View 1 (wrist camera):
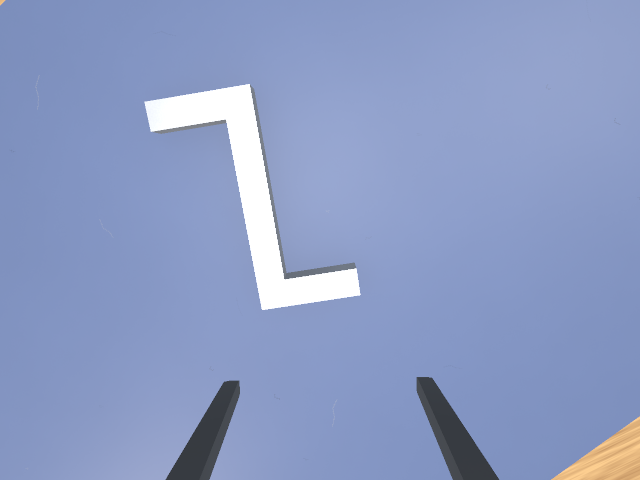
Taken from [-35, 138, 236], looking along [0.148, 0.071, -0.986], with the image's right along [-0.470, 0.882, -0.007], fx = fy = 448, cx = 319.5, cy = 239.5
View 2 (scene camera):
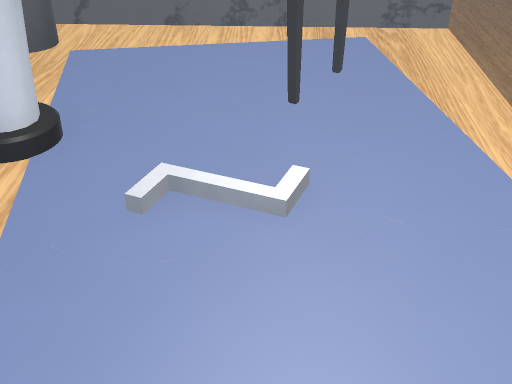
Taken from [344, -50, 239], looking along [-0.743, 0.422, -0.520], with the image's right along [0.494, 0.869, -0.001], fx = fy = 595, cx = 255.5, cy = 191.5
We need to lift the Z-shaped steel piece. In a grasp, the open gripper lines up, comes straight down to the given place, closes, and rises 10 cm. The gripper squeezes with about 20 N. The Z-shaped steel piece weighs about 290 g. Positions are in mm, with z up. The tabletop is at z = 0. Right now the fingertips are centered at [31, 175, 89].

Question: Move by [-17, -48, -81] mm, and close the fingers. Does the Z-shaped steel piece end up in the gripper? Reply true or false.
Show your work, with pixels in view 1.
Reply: Open fingertips: [199, 241] and [319, 239]
Their height above the table: 8 mm
Way in: clear.
The fingers overlap it by 6 mm from their tips.
Width at the pads: 14 mm
Once gripped, the pads press on it about 5° from head-on.
Weight: about 290 g
Center of mass: [258, 200], 21 mm horizontally from the middle of where it's gripped
The pads can hold that.
Answer: true
